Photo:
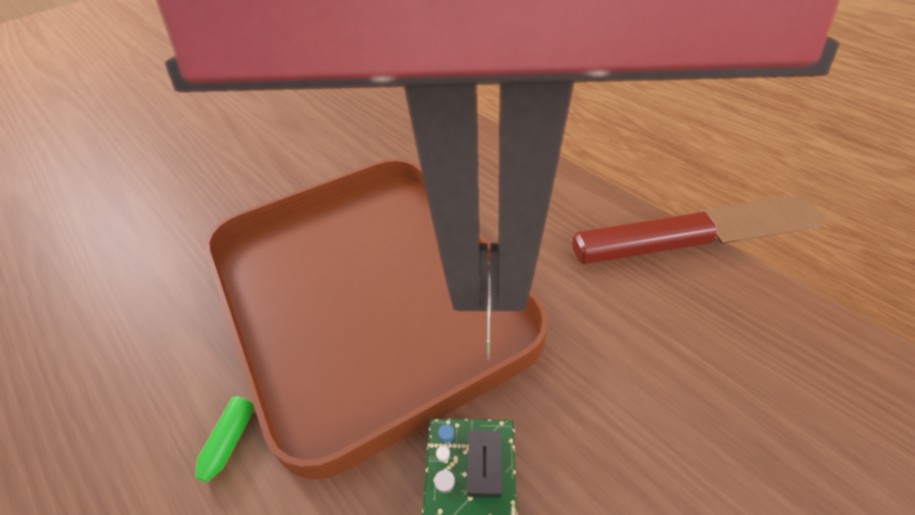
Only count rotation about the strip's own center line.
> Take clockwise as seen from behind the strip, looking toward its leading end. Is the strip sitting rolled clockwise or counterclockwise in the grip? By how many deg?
0.0°

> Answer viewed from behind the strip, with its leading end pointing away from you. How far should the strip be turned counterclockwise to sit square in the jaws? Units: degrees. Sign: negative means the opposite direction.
0.0

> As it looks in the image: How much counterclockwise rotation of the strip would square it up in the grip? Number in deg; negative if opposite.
0.0
